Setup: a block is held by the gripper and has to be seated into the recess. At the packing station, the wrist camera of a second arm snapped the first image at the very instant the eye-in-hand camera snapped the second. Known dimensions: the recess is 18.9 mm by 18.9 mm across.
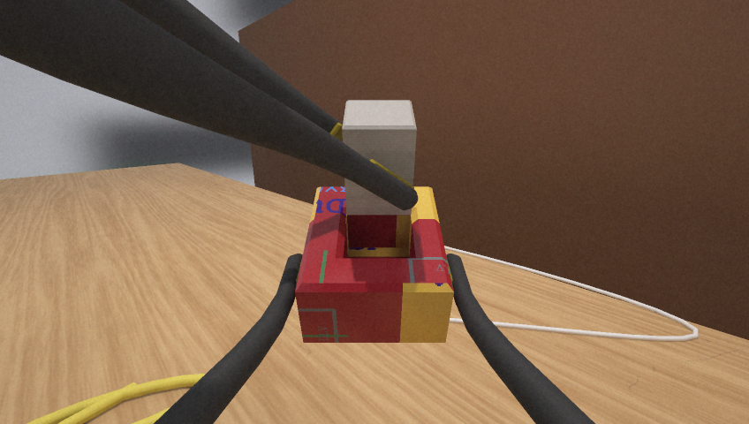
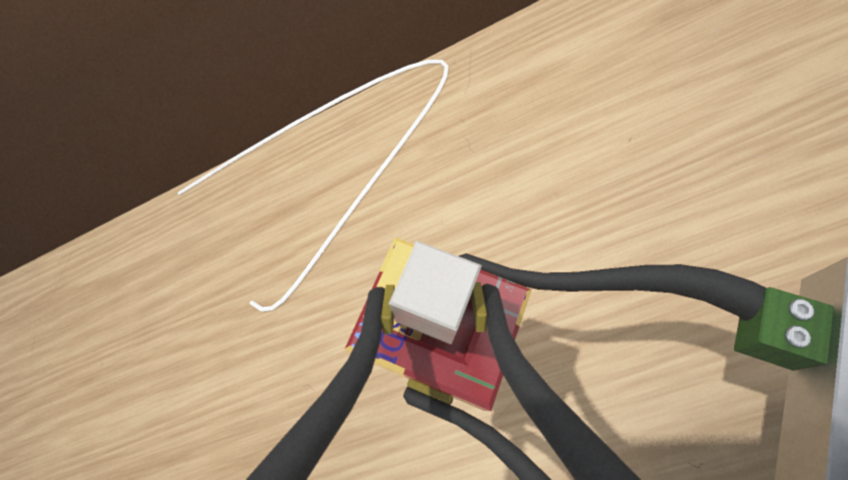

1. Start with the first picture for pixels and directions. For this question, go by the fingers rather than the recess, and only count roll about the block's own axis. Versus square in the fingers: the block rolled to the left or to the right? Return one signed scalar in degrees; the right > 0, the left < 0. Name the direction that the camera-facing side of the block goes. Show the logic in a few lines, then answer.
Across its leading end, its midline runs from (350, 198) to (406, 198)
Square in the fingers, that would run from (352, 204) to (403, 192)
So it's rolled about 23° to the left
So: -23
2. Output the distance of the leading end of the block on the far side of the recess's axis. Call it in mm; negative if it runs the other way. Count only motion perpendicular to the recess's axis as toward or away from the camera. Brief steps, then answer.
Leading end at (378, 198), recess at (379, 230)
Gap along the axis ≈ 8.0 mm
Pushed straight in, it lands at (378, 222)
Its miss has a component of 8.6 px further from the camera
Scale that way ≈ 2.21 px/mm
Offset = 8.6 / 2.21 = 3.9 mm
So: 3.9
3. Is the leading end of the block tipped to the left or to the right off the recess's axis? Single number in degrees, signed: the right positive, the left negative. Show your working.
Leading end at (378, 198)
20 mm back along its center line: (378, 130)
If it were straight, that would be at (378, 130)
The difference has a component of 0.0 px to the left
At about 4.12 px/mm, that's 0.0 / 4.12 = 0.0 mm
Its back end leans asin(0.0 / 20) = 0° that way
So: 0
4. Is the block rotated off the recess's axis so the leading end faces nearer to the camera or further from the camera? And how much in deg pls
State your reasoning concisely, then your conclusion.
If it were straight, the block would be seen about 56° from end-on
It's seen about 56° from end-on
Its back end leans 56 - 56 = 0°
So: 0 degrees
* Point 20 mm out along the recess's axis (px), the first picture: (379, 167)
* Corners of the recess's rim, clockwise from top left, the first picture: (346, 210), (411, 210), (416, 253), (342, 253)
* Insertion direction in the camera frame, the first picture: [0.00, 0.81, 0.59]
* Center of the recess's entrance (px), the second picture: (446, 315)
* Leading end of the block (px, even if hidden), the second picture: (434, 305)
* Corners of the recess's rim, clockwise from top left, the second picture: (428, 274), (487, 297), (464, 358), (403, 333)
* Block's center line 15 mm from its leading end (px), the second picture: (435, 293)
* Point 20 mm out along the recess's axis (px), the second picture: (449, 300)
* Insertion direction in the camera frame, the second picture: [0.00, 0.34, 0.94]
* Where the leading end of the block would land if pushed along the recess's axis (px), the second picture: (433, 311)
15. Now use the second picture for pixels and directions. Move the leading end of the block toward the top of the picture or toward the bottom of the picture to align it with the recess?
Down
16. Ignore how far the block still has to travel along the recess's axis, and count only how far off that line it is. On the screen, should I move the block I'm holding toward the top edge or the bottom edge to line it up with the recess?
bottom
